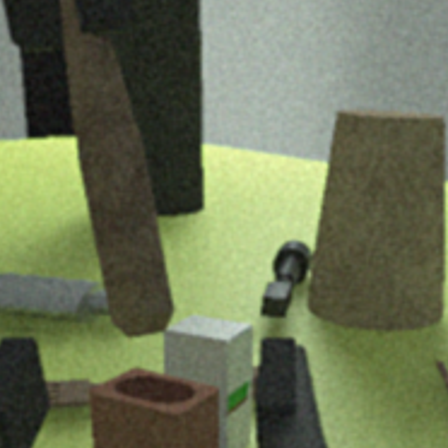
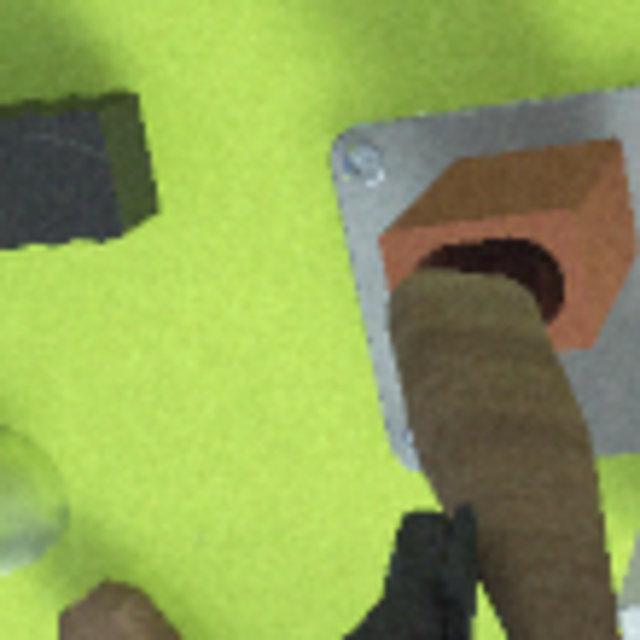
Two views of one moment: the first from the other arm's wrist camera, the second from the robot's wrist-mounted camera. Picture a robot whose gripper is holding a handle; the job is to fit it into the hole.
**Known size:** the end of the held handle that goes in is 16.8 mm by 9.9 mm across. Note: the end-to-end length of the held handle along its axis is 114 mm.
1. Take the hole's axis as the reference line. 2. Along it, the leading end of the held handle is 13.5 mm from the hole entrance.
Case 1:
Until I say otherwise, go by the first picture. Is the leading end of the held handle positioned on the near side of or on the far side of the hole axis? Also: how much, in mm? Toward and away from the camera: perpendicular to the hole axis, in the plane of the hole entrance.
2.1 mm to the near side
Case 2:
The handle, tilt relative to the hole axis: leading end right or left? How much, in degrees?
10° right
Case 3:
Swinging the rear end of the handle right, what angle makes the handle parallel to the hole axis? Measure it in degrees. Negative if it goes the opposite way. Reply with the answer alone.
+10
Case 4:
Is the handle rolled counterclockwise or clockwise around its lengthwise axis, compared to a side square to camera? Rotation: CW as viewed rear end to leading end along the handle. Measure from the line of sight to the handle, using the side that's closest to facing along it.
Counterclockwise
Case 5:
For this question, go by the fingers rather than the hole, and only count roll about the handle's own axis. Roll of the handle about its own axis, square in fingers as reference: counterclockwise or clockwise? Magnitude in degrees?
9° clockwise
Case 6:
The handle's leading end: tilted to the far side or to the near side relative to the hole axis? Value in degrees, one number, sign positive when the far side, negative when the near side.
-17
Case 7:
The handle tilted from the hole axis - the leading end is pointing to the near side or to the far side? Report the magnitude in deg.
17° to the near side
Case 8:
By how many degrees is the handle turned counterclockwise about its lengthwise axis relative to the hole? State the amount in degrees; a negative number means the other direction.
-20
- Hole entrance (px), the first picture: [155, 389]
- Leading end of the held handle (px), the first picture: [146, 334]
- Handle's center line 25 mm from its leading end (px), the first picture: [122, 217]
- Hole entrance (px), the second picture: [486, 290]
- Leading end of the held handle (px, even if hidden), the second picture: [457, 302]
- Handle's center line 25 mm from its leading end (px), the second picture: [486, 392]
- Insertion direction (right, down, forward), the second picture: [0.16, -0.37, 0.92]
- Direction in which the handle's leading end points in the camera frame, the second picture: [-0.18, -0.44, 0.88]
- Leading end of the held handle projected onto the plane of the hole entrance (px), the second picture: [482, 269]
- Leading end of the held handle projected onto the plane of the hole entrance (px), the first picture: [148, 393]
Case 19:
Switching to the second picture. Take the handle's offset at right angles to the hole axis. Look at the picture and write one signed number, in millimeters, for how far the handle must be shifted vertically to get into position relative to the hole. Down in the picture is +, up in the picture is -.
+2.5 mm
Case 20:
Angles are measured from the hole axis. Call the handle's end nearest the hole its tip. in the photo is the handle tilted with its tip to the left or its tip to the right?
left
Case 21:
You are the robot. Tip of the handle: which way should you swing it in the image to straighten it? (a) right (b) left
a
